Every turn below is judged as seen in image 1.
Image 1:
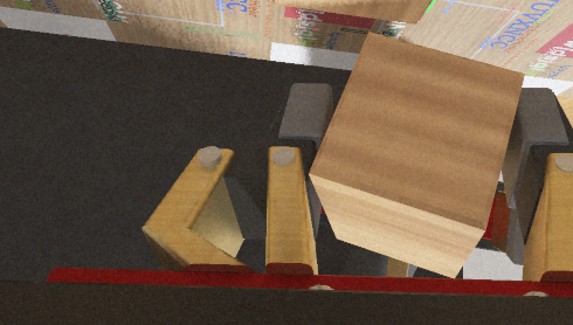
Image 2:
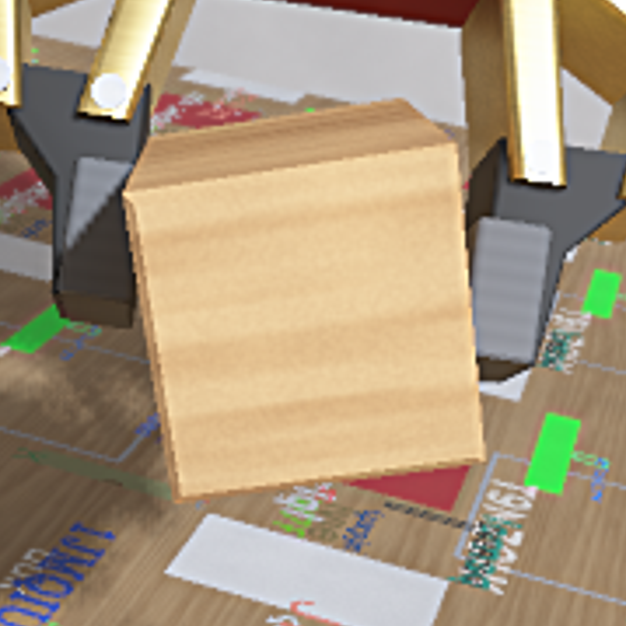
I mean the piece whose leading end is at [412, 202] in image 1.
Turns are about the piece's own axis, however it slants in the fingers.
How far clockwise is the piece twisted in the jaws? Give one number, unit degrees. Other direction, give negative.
16.9
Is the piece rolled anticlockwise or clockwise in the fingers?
clockwise
